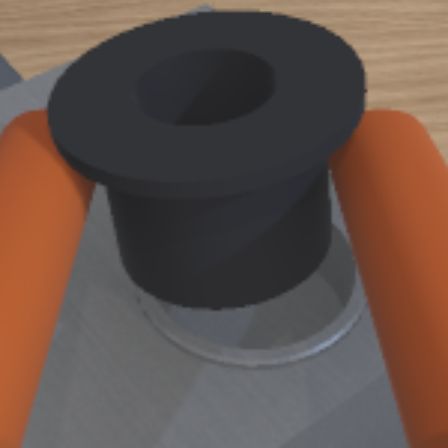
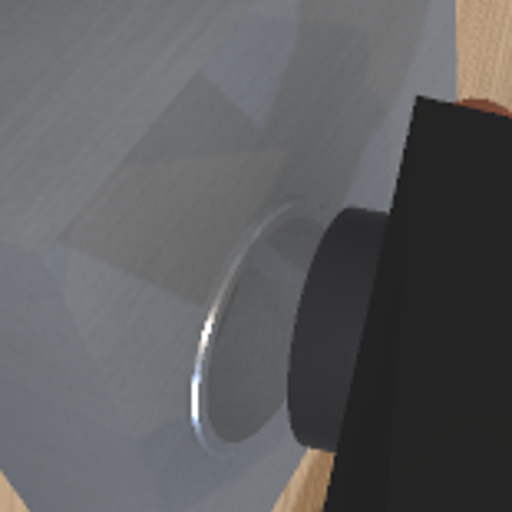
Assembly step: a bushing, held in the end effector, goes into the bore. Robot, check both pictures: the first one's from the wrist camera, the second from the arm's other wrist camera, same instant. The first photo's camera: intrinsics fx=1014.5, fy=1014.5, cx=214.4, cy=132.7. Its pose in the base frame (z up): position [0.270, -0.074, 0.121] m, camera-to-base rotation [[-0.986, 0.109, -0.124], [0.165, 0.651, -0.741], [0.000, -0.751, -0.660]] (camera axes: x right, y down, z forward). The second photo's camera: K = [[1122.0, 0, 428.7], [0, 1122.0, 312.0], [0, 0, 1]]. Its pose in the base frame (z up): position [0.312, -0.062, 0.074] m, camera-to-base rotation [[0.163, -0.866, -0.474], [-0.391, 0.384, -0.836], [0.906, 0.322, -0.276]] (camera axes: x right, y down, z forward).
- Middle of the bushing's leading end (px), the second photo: (332, 327)
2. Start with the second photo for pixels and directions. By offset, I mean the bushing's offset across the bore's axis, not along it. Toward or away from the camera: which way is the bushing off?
Toward the camera
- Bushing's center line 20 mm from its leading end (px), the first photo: (205, 88)
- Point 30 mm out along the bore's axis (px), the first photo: (259, 69)
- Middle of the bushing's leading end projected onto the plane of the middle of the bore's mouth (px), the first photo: (224, 274)
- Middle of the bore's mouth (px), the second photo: (273, 330)
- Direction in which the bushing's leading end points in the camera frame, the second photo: [-0.96, -0.19, 0.20]
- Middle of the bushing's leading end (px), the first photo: (225, 234)
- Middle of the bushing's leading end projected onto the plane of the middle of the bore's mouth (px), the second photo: (271, 304)
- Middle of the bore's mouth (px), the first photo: (252, 264)
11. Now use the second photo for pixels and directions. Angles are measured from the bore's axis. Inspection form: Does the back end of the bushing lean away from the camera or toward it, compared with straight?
The back end leans 4° away from the camera.
